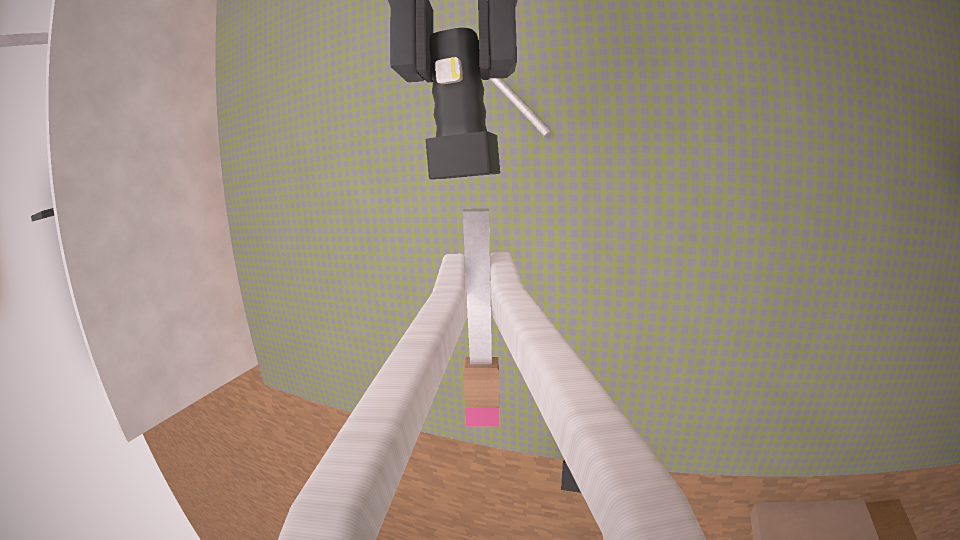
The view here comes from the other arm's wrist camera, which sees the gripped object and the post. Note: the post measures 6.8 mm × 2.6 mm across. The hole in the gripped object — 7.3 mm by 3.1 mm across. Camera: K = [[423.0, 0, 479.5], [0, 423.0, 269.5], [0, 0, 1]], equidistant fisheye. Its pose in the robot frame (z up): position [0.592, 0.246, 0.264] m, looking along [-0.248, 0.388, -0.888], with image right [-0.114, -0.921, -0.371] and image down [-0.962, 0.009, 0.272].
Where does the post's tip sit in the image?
(475, 210)

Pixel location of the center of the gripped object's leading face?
(465, 176)

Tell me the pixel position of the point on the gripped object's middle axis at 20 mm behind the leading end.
(459, 100)

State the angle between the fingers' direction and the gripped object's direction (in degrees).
4.4

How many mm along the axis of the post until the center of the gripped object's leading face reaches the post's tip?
9.3 mm

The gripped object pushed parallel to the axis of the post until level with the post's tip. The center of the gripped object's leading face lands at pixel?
(466, 210)

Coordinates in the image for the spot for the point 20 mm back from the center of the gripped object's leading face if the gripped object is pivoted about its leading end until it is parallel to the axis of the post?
(462, 98)

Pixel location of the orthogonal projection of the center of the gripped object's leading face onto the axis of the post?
(474, 175)

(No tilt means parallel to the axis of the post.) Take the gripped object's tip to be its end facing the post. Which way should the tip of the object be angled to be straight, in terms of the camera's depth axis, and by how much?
Away from the camera, 13.3°

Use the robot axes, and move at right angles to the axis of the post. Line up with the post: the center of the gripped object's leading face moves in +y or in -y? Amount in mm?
1.9 mm -y

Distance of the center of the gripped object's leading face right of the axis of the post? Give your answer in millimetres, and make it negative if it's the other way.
-2.4

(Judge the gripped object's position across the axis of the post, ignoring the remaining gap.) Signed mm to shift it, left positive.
-2.4 mm

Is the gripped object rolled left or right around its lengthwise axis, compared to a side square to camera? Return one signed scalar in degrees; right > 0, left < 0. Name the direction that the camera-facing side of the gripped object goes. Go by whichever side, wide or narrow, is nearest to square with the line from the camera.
-17.0

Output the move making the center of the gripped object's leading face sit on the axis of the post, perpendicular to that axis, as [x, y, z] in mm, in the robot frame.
[-0.1, -1.9, -1.4]

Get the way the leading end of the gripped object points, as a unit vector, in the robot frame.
[-1.00, 0.01, 0.06]

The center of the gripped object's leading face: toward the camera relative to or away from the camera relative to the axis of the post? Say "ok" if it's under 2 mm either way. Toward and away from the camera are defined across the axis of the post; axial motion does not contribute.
ok

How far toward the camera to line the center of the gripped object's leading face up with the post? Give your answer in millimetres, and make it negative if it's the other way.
-0.6

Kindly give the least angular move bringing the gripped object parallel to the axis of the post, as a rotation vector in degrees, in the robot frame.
[-1, -11, -8]

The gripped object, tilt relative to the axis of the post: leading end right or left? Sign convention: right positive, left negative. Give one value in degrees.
2.8

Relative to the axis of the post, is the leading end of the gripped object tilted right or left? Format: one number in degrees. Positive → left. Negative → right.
-2.8

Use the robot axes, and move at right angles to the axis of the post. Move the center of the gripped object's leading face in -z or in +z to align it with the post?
-z

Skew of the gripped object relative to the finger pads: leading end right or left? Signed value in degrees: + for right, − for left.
3.6

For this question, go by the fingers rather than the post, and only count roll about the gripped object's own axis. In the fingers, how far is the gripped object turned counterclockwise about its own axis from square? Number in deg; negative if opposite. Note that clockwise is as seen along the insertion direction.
-13.3

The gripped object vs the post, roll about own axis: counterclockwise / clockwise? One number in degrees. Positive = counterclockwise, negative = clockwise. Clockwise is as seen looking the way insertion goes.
-12.9
